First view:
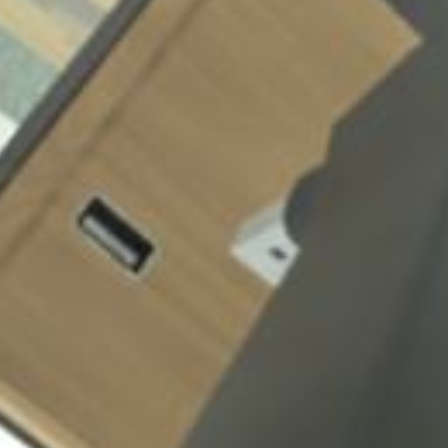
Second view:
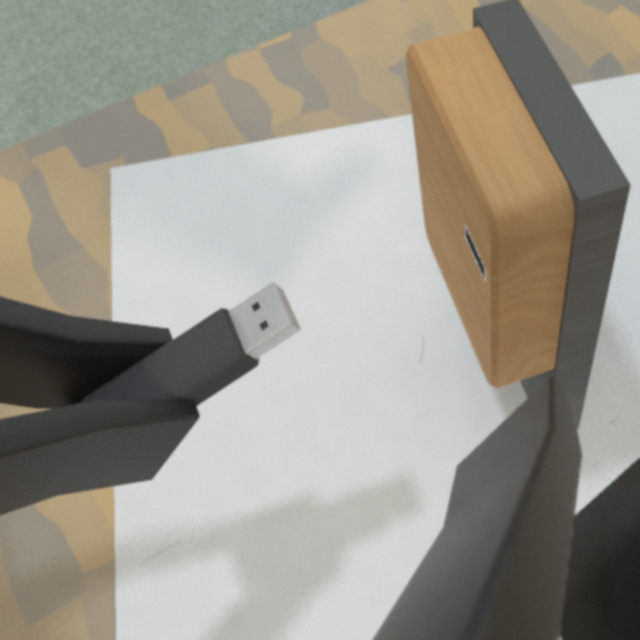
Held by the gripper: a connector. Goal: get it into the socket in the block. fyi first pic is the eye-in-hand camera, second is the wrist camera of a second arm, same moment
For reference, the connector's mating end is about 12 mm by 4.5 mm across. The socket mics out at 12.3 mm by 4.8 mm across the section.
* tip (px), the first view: (274, 265)
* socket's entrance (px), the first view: (115, 235)
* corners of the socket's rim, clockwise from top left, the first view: (94, 193), (157, 247), (136, 276), (73, 223)
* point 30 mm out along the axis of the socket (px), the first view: (215, 249)
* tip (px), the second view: (287, 305)
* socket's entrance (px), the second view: (475, 252)
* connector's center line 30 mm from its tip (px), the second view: (173, 380)
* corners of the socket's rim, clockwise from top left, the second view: (465, 226), (484, 267), (484, 279), (466, 238)
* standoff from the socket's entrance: 43 mm
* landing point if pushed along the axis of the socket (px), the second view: (473, 247)
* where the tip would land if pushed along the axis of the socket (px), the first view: (121, 243)
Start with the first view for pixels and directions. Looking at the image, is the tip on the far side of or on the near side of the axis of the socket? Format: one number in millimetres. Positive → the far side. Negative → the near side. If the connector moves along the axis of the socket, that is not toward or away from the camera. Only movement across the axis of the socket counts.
1
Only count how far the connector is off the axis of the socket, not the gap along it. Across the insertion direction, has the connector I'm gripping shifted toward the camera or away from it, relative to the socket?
It has shifted away from the camera.
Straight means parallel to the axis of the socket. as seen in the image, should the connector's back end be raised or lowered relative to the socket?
it should be lowered.
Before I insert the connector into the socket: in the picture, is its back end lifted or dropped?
Lifted
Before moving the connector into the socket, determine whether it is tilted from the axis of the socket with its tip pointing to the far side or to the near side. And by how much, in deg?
near side, 4 degrees
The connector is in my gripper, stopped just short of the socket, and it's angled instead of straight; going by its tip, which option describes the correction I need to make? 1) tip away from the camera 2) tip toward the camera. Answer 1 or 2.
1
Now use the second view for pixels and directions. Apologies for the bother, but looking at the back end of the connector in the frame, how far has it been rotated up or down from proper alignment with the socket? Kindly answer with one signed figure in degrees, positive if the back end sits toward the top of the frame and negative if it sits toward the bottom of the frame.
-16°
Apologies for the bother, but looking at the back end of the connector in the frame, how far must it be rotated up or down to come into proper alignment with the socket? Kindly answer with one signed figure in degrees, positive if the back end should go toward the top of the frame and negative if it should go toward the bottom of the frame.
+16°
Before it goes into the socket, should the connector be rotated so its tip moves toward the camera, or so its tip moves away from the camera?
It should be rotated so its tip moves away from the camera.
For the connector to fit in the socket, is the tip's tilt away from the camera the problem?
No
